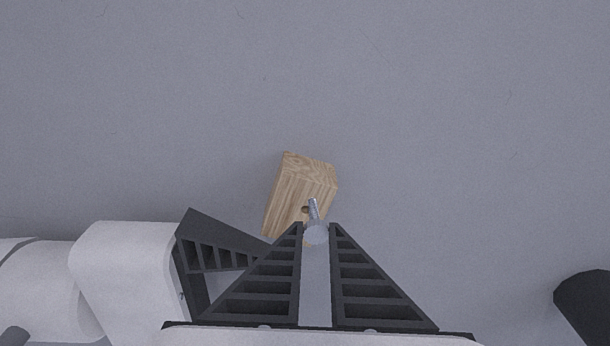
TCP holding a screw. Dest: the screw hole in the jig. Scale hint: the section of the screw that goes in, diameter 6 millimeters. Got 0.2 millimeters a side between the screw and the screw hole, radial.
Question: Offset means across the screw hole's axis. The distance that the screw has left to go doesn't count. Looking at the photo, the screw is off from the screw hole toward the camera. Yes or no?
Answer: Yes

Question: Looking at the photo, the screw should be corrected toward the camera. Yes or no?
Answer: No

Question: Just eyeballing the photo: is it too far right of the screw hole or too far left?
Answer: It's too far right.

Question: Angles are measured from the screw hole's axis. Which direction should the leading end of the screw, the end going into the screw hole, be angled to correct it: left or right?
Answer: right
